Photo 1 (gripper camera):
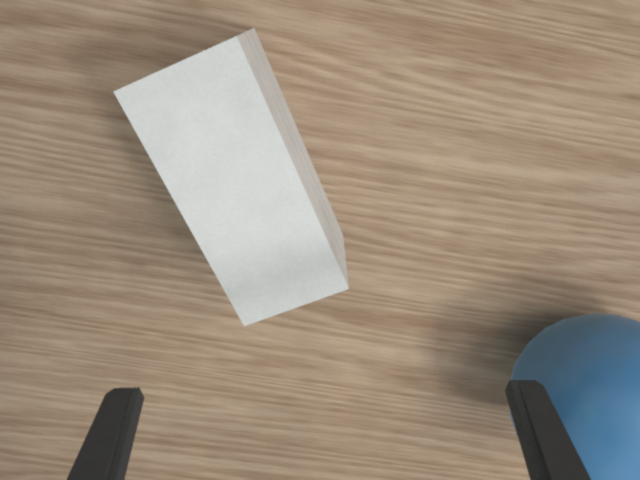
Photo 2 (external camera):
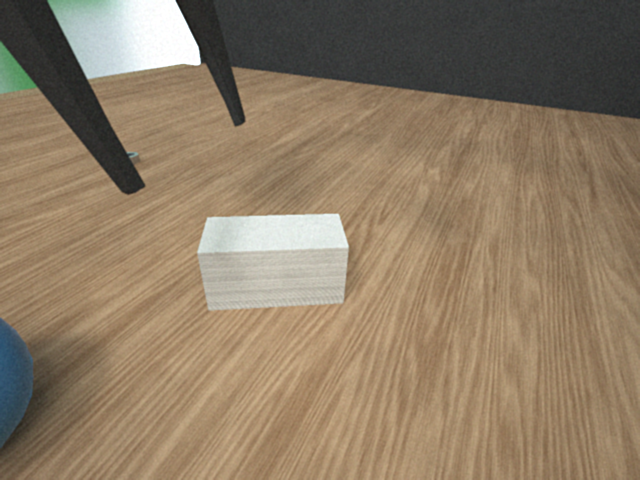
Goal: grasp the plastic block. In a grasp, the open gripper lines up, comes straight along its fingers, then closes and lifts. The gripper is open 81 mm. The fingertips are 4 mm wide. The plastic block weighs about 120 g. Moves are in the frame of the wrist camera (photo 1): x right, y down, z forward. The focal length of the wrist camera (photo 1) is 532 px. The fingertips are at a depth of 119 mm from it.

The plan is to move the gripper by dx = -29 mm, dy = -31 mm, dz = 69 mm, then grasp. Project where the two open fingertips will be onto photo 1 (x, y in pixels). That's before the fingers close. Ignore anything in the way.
[125, 248] and [354, 243]

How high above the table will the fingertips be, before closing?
20 mm

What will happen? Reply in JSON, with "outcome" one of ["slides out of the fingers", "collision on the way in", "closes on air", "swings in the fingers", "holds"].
{"outcome": "holds"}

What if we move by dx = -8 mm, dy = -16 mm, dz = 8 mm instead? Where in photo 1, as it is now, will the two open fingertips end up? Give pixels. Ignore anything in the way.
[121, 315] and [461, 308]

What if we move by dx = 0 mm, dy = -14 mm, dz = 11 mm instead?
[158, 322] and [489, 316]

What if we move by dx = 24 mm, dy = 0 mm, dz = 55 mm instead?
[272, 343] and [521, 338]
